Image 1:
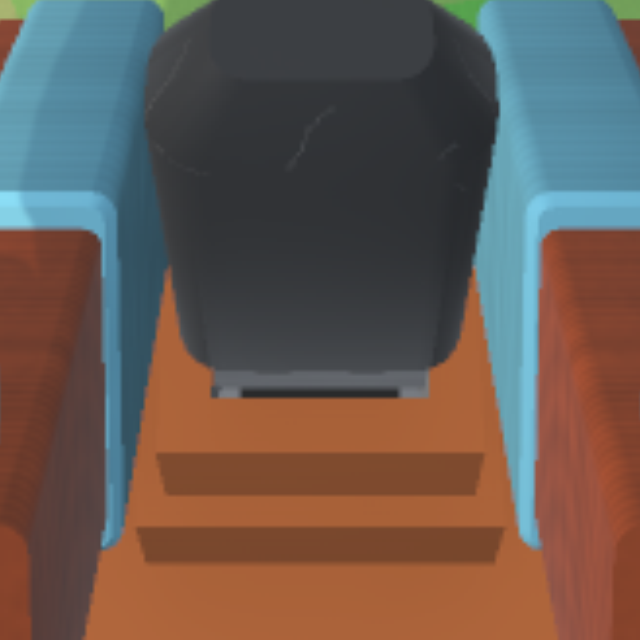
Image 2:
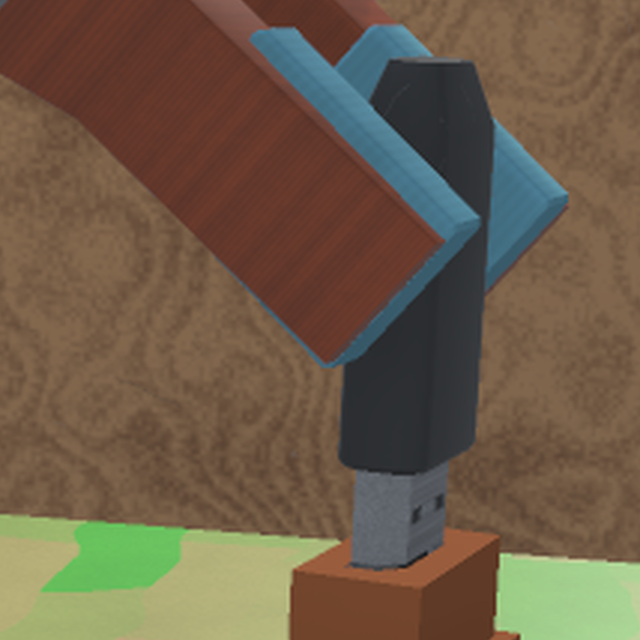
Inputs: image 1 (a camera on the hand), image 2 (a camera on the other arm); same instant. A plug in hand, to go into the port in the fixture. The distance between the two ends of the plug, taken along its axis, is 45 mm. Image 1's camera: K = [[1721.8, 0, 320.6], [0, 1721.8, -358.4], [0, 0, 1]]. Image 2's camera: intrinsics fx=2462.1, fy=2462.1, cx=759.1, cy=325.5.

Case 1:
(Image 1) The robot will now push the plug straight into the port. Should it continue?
Yes. It's lined up and straight, so guide it straight in.
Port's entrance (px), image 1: (320, 358)
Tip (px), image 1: (320, 355)
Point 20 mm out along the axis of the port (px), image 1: (320, 242)
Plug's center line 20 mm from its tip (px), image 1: (320, 238)
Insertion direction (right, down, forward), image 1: [0.00, 0.66, 0.75]
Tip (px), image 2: (402, 550)
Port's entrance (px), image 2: (400, 552)
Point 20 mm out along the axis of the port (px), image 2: (413, 338)
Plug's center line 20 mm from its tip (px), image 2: (415, 337)
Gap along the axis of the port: 0.2 mm
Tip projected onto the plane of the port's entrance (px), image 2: (402, 552)
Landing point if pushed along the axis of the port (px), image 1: (320, 356)
